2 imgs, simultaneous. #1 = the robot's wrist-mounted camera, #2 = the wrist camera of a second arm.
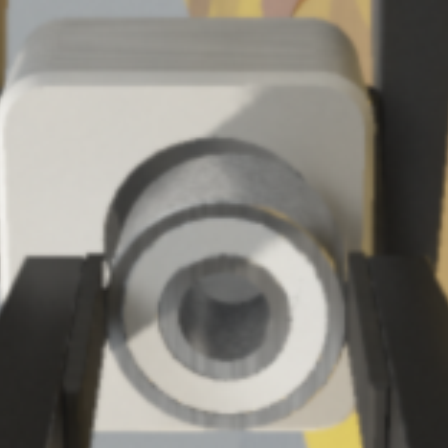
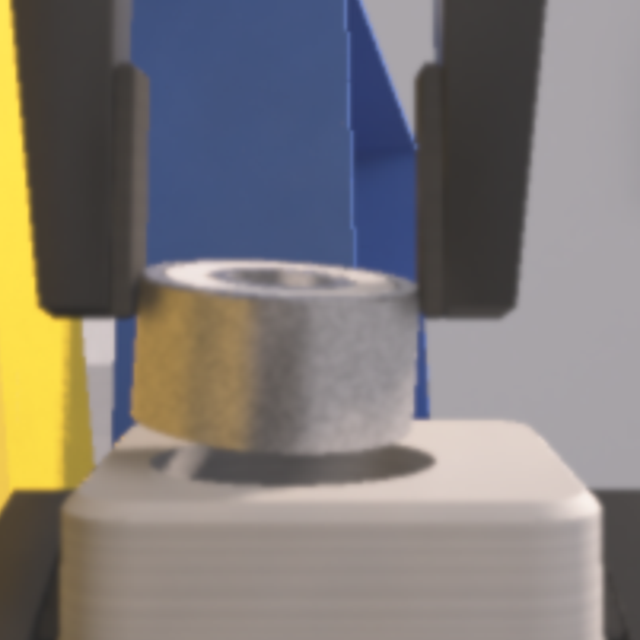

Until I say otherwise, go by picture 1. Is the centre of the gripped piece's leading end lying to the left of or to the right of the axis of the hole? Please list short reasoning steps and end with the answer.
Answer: Leading end at (231, 262), hole at (214, 241)
Gap along the axis ≈ 3.6 mm
Pushed straight in, it lands at (231, 245)
Its miss has a component of 16.7 px to the right
Scale that way ≈ 8.64 px/mm
Offset = 16.7 / 8.64 = 1.9 mm
Final answer: right
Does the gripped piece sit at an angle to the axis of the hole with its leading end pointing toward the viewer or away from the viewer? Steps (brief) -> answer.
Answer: If it were straight, the gripped piece would be seen about 30° from end-on
It's seen about 26° from end-on
Its rear end leans 30 - 26 = 4° toward the viewer, so its leading end points away from the viewer
Final answer: away
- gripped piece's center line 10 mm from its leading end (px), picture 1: (226, 305)
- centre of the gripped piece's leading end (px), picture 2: (272, 417)
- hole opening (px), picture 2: (293, 459)
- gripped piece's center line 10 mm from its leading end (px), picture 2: (279, 306)
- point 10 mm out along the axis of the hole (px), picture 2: (293, 346)
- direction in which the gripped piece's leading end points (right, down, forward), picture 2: [-0.06, 1.00, -0.05]
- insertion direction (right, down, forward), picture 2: [0.00, 0.99, -0.13]
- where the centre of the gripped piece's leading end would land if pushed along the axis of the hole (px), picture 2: (272, 458)
